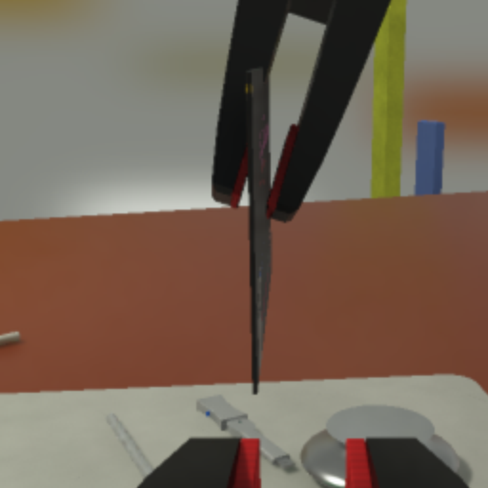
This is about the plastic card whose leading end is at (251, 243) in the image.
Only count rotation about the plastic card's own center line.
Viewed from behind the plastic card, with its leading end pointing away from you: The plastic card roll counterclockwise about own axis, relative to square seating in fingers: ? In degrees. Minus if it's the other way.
-17
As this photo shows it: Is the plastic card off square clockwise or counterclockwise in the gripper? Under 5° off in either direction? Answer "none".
Counterclockwise
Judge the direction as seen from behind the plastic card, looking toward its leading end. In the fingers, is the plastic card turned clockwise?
Yes
